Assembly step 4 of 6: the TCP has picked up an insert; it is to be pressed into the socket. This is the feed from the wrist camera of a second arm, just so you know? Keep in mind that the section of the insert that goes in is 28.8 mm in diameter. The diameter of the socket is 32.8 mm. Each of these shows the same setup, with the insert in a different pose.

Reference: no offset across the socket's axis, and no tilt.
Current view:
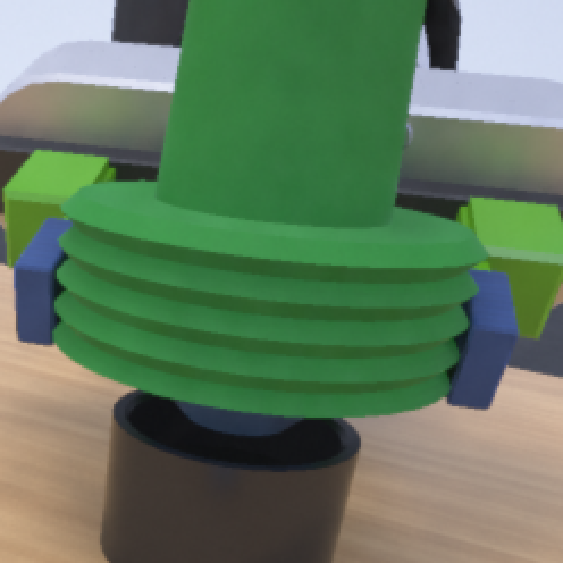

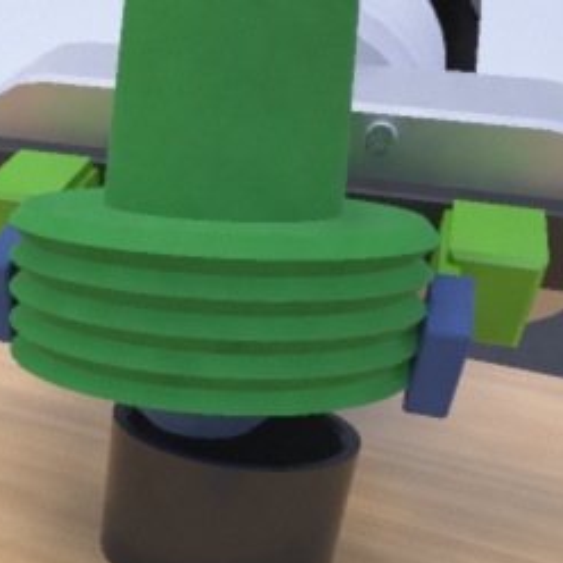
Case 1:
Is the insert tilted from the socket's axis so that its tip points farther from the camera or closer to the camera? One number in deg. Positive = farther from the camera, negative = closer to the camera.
0
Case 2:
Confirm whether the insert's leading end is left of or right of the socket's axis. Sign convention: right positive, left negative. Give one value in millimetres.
-5.1
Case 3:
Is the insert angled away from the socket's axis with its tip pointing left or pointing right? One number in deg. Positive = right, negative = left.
3
